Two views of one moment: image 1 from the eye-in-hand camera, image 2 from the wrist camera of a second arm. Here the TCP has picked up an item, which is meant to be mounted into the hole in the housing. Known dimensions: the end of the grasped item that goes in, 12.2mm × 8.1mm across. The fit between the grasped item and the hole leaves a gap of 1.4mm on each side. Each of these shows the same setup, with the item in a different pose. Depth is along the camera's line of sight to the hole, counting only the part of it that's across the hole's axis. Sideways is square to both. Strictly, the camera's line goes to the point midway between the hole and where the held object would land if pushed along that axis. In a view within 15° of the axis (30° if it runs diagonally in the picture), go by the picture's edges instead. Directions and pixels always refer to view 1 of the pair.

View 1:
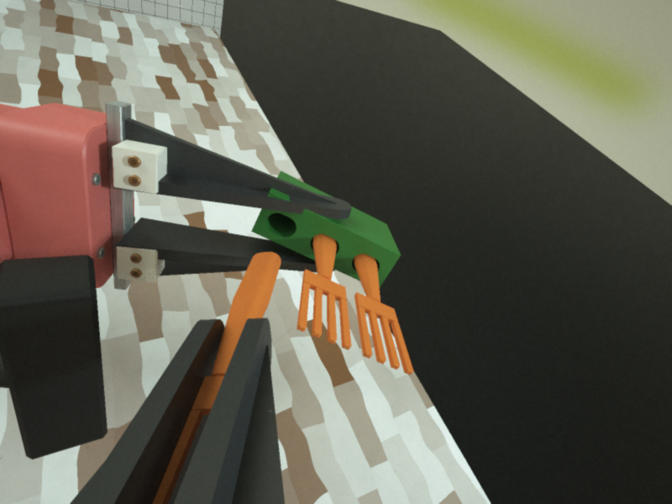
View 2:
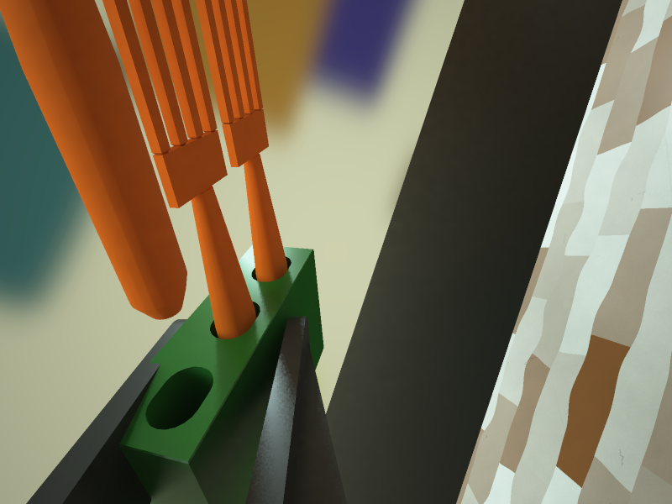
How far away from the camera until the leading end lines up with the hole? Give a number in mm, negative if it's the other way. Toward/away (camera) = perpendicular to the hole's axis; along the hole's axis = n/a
-5.9

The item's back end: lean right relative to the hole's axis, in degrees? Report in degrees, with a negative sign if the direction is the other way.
-1

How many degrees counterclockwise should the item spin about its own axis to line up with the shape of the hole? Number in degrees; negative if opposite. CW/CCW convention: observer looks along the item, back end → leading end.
-31

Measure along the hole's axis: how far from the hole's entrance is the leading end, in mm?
25.4 mm

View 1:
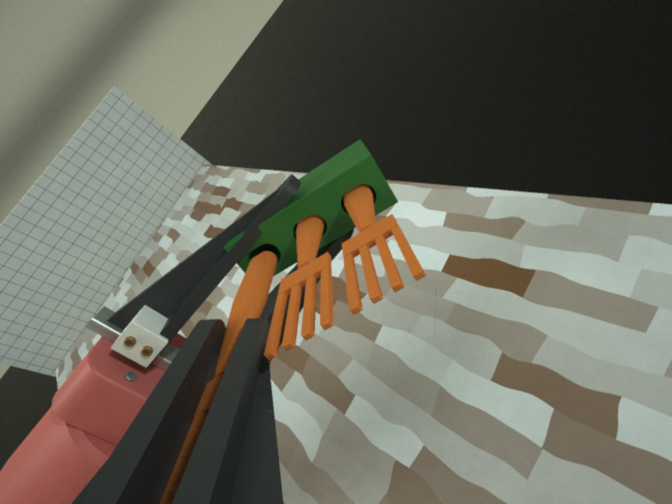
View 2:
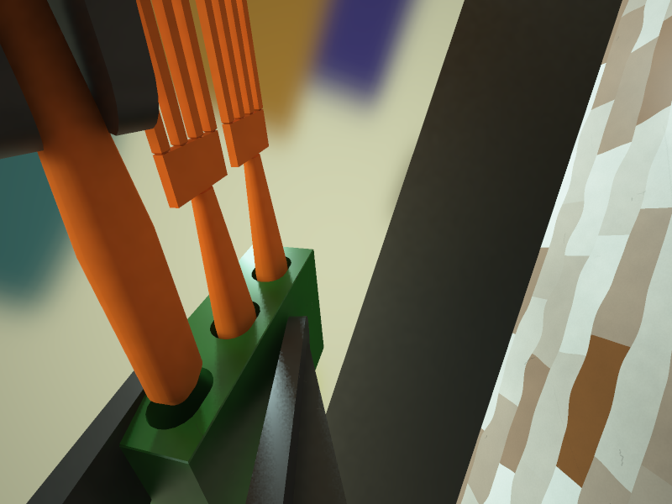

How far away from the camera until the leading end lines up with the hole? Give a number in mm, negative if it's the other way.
0.4

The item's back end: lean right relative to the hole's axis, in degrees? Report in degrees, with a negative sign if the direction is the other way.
0

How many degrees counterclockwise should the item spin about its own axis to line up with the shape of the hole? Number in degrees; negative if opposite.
0

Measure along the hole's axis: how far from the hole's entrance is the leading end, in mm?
1.1 mm

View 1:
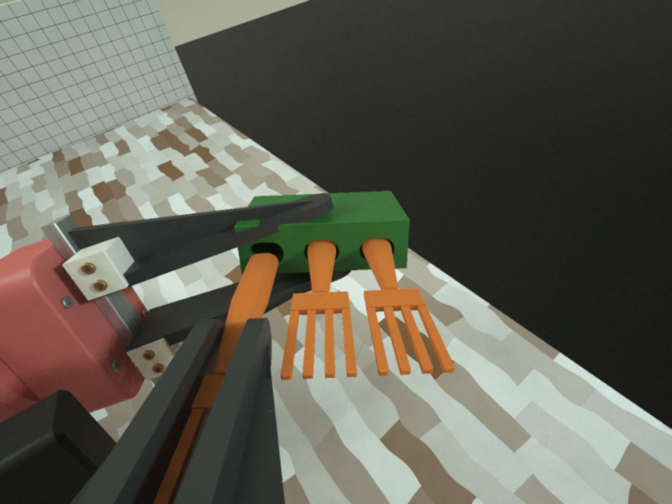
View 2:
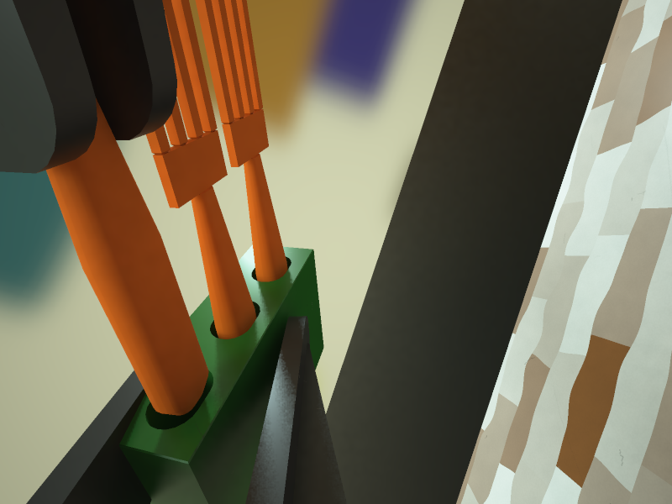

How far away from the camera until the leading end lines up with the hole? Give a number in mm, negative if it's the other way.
-2.0

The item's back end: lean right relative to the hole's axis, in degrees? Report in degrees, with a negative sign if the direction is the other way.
0

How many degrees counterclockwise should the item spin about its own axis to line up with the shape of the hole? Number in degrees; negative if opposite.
1

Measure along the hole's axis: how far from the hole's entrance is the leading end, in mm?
0.2 mm

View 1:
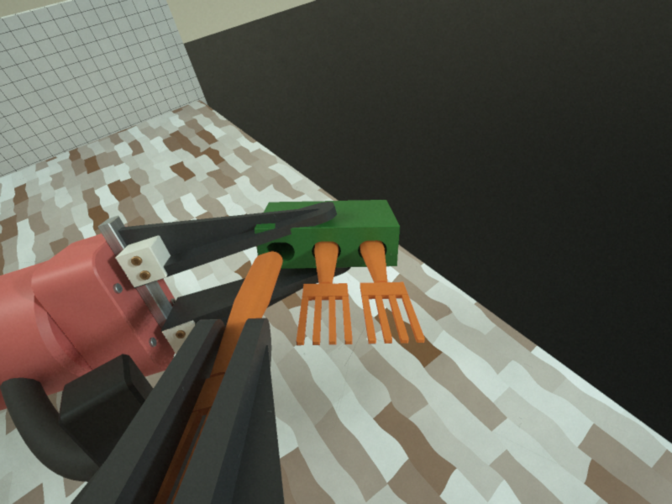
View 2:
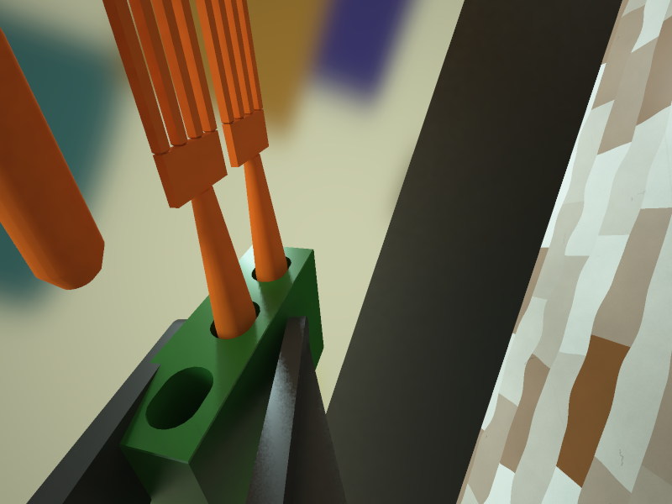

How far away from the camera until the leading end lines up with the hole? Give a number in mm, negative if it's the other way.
9.7

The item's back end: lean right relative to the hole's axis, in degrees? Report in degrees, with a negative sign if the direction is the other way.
-1

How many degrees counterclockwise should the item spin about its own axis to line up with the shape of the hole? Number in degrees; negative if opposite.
-18

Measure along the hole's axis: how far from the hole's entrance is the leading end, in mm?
28.7 mm

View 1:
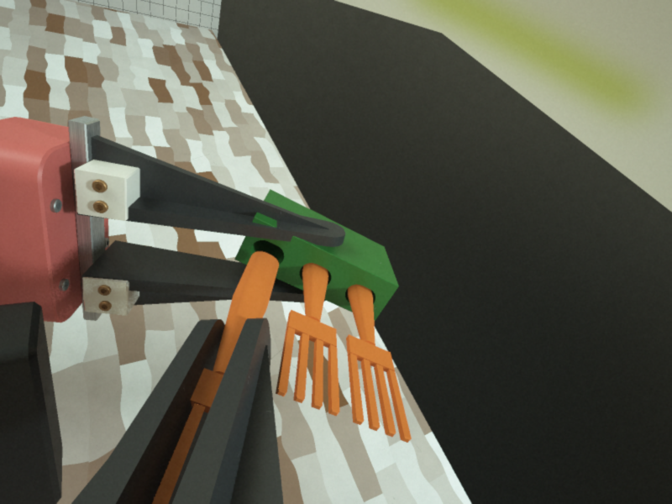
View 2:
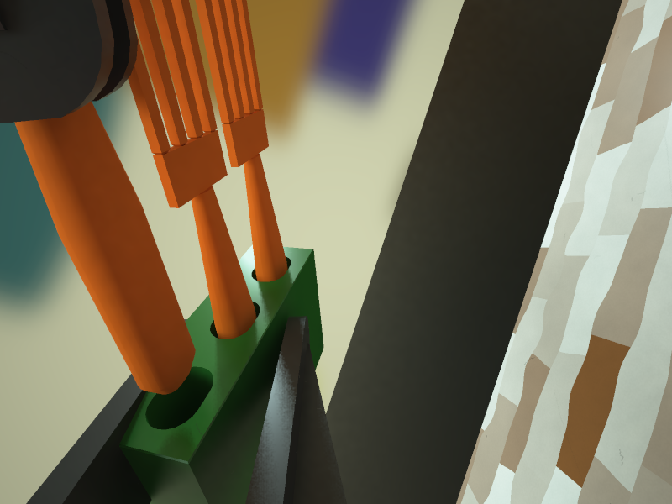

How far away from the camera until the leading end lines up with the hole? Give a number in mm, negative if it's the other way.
0.1

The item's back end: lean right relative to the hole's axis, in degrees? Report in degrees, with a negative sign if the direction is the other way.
0

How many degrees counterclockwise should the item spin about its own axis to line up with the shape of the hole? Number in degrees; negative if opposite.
0

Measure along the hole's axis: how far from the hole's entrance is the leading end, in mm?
5.0 mm
